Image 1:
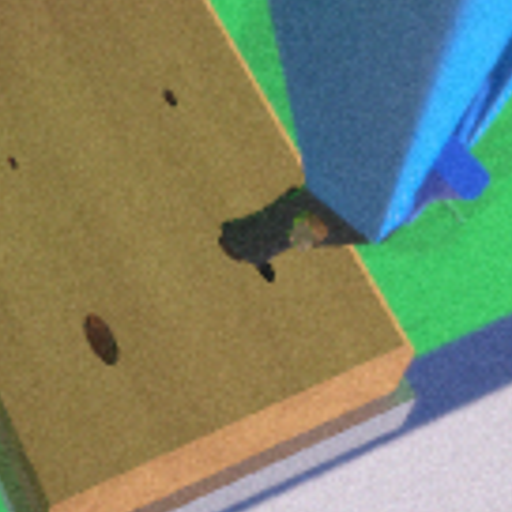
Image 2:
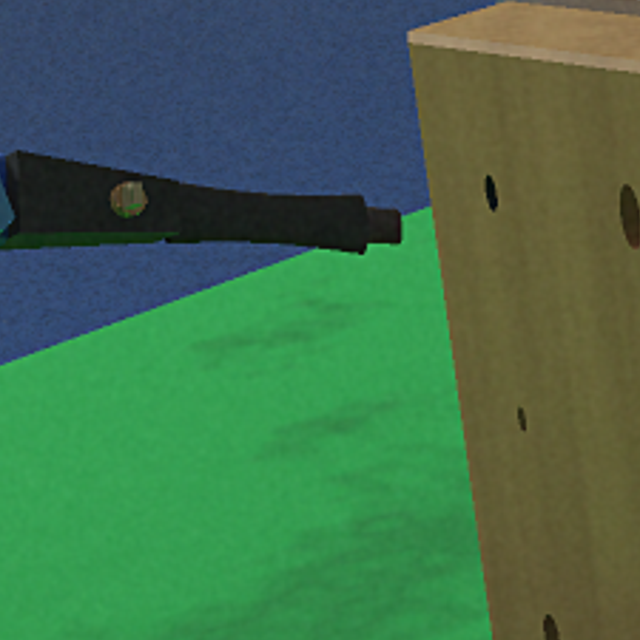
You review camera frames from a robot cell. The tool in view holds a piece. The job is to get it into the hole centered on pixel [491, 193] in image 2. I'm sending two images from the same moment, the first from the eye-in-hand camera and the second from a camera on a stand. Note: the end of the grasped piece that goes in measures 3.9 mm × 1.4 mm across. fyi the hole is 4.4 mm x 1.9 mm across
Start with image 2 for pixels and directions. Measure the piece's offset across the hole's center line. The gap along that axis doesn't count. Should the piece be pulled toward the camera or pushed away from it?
pushed
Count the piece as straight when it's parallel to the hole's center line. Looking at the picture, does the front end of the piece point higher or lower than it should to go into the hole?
lower
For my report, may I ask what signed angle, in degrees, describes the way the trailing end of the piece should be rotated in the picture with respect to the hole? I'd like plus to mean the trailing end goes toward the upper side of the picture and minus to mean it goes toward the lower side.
-20°
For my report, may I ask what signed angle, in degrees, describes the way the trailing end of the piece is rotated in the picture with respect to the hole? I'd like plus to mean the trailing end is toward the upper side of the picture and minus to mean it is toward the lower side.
+20°
